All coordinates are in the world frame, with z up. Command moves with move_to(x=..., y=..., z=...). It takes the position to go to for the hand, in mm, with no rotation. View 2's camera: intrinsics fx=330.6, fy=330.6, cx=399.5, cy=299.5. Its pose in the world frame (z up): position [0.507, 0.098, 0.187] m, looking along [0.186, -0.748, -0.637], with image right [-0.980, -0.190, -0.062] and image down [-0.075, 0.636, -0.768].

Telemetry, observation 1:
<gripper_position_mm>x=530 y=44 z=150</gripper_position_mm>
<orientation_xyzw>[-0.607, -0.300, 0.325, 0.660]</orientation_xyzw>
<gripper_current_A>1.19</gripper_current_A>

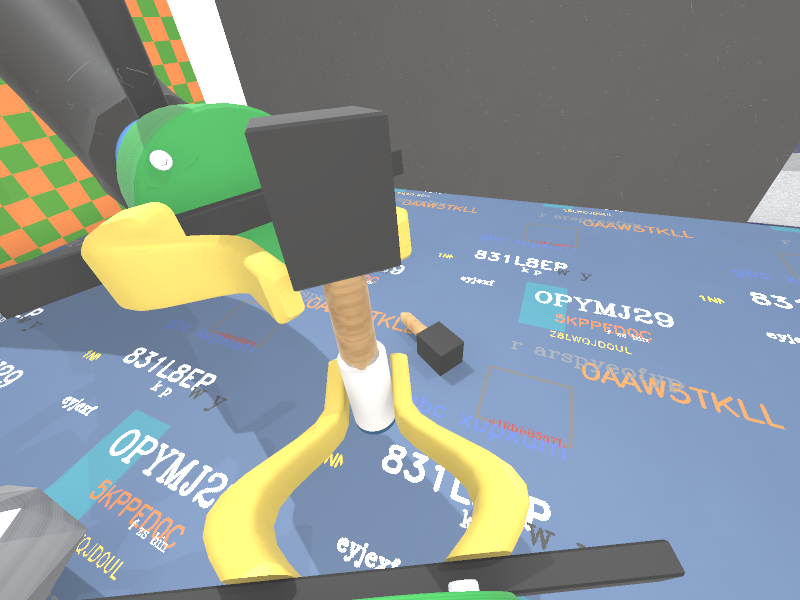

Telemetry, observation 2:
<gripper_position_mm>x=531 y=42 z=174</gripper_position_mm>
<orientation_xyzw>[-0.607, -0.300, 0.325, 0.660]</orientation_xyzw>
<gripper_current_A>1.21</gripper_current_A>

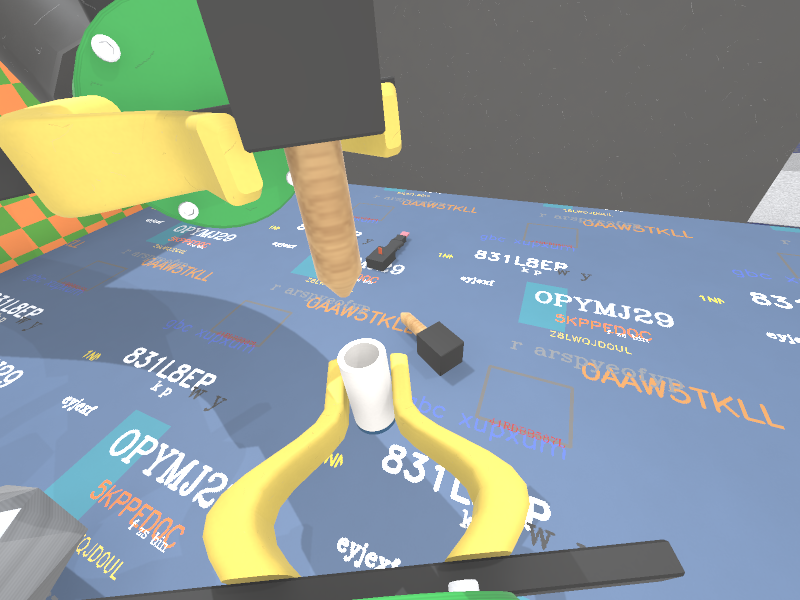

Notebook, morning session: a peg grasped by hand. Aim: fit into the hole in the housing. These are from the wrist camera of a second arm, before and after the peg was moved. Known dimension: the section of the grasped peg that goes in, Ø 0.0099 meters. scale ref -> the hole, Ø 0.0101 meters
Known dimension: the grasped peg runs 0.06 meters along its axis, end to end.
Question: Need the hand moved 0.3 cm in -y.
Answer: move_to(x=531, y=39, z=174)
